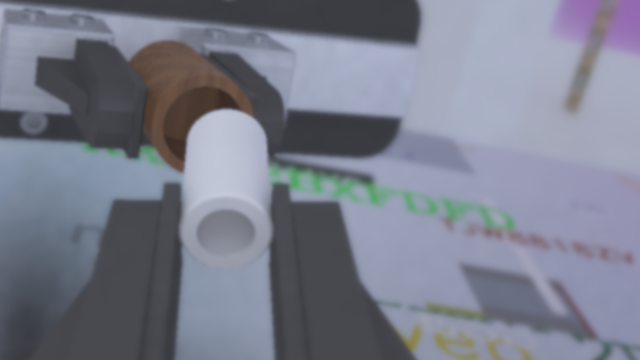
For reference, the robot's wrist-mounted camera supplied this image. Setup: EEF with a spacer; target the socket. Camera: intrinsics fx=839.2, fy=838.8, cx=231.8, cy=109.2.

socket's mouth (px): [203, 126]
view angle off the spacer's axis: 30°
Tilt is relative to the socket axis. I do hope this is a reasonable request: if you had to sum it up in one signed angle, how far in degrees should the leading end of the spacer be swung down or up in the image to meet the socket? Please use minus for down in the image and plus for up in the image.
-12°
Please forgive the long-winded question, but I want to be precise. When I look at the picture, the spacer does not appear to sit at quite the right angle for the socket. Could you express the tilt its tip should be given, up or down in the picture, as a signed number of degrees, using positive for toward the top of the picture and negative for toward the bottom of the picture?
-12°
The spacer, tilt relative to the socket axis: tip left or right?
right
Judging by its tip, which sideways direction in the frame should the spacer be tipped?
Left
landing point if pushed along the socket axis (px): [189, 103]
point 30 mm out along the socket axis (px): [279, 214]
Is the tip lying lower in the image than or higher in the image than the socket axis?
higher
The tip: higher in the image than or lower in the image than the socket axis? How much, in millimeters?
3.2 mm higher
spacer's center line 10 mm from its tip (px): [226, 195]
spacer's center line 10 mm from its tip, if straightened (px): [254, 175]
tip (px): [226, 144]
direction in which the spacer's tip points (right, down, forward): [0.00, -0.47, 0.88]
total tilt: 20°
